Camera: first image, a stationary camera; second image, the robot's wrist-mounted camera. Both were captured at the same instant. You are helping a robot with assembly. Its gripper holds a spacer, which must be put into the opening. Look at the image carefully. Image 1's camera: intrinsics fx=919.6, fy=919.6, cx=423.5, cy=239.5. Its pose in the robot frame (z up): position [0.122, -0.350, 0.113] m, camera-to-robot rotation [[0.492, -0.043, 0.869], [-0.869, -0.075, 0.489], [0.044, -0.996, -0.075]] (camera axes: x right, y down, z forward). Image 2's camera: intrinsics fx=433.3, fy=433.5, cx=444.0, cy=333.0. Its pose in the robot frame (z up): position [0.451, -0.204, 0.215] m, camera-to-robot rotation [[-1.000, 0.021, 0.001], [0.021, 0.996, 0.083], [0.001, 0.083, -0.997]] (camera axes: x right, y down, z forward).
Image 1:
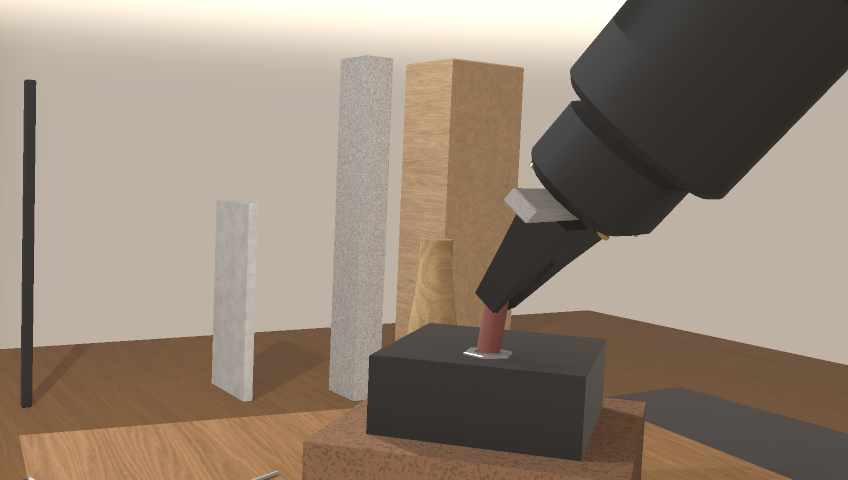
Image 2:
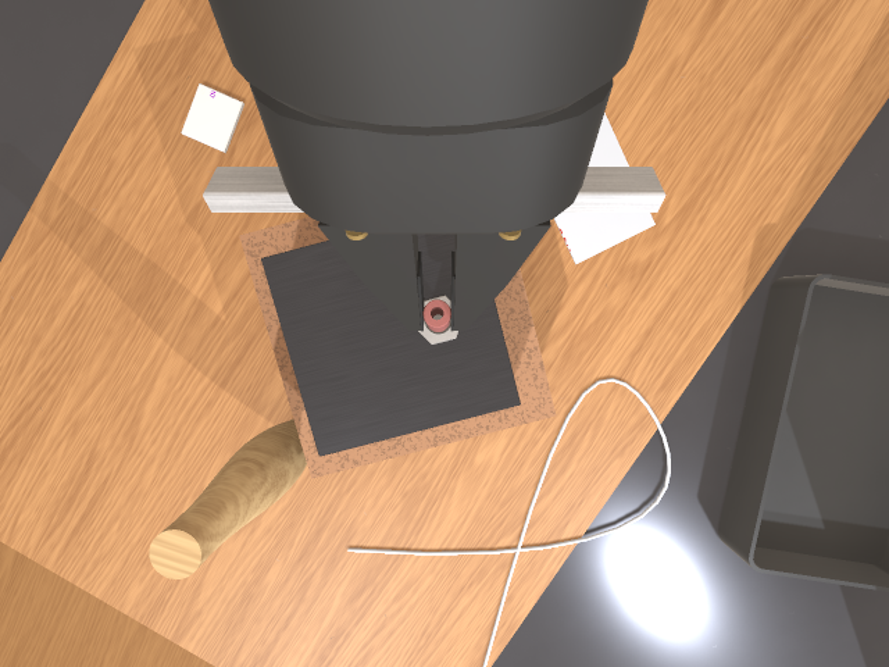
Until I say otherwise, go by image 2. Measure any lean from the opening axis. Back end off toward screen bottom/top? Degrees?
Toward screen top, 8°
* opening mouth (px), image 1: (488, 351)
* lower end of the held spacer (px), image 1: (488, 349)
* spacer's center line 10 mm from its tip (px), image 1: (492, 325)
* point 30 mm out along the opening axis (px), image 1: (491, 277)
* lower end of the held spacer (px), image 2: (438, 320)
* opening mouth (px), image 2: (438, 320)
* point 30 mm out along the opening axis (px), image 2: (437, 325)
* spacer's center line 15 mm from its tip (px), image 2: (437, 316)
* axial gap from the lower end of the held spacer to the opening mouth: 1 mm
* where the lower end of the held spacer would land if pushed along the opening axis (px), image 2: (438, 320)
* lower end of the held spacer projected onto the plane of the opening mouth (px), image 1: (488, 351)
